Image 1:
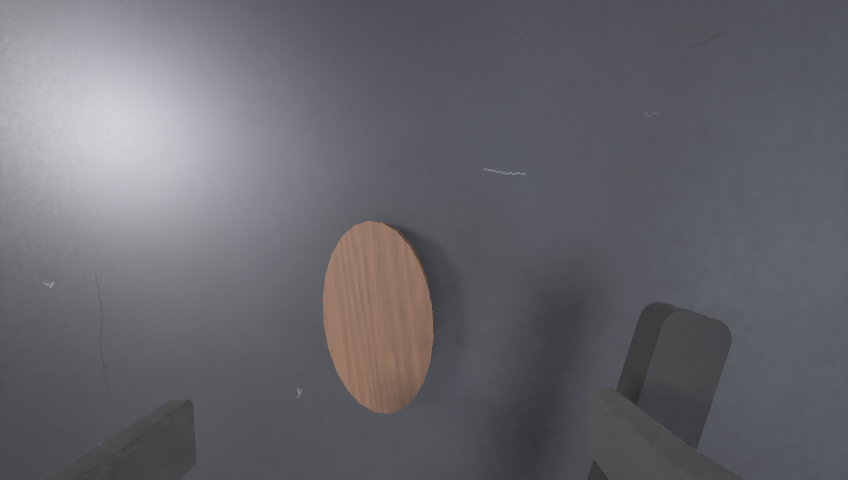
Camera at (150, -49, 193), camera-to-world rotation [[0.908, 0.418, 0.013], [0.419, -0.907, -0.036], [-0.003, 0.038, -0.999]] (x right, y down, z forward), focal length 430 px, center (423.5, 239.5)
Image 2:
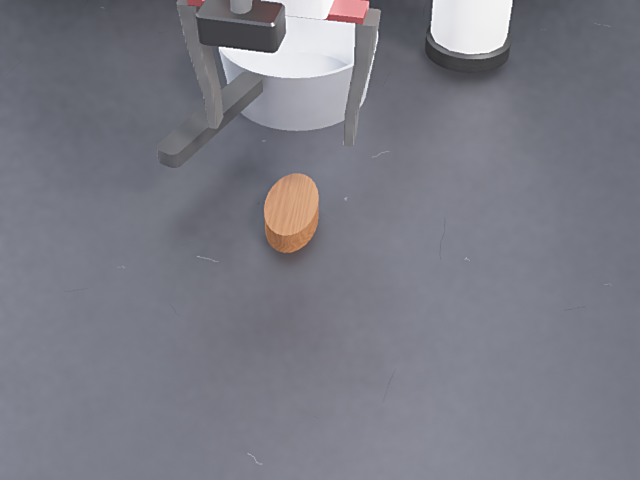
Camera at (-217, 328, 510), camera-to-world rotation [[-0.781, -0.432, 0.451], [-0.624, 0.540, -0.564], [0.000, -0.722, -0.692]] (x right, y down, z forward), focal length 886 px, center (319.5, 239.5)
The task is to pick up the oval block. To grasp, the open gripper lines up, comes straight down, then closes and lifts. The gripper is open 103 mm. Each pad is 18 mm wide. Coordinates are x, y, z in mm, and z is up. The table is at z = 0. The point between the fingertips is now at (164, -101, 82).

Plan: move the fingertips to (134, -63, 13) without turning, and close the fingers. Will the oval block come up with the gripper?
Yes.

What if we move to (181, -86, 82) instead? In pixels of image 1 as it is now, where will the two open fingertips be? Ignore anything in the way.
(276, 411) and (671, 400)
